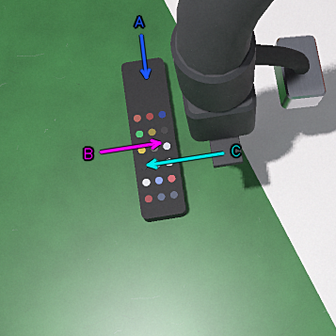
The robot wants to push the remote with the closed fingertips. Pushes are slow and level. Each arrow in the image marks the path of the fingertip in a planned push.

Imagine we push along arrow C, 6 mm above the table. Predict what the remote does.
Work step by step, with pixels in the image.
The push goes from (222, 153) to (148, 165).
In the image, it goes mostly left.
The center of mass is at (153, 138).
The push's line passes below the center of mass.
Pushing left, below the center of mass, turns it clockwise.
Answer: It slides, and turns clockwise by about 20° (seen from above).
